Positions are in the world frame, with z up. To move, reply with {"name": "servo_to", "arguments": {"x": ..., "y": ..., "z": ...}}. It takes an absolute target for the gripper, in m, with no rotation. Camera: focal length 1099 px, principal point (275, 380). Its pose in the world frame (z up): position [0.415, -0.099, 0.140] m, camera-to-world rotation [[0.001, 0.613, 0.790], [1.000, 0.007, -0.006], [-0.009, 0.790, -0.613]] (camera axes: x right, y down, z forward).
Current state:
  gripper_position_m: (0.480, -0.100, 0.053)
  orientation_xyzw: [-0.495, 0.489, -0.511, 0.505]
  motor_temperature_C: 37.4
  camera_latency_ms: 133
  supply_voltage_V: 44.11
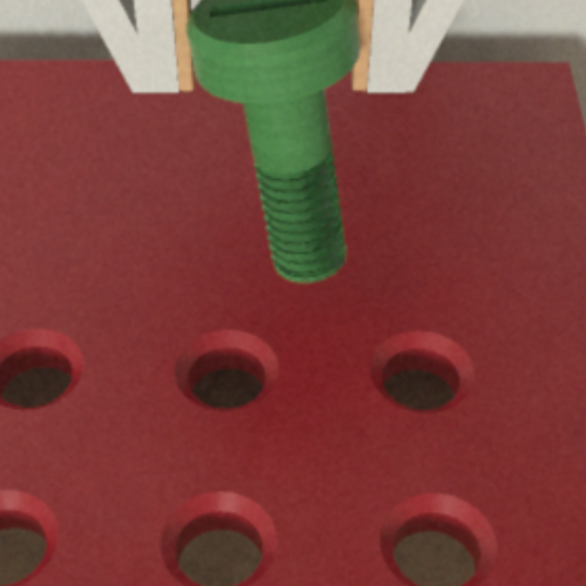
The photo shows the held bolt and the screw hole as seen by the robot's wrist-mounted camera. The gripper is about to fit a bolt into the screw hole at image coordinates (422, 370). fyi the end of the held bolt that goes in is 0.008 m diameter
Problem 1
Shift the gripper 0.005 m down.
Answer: {"name": "servo_to", "arguments": {"x": 0.480, "y": -0.100, "z": 0.048}}
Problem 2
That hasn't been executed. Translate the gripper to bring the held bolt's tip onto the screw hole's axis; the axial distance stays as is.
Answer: {"name": "servo_to", "arguments": {"x": 0.480, "y": -0.088, "z": 0.060}}
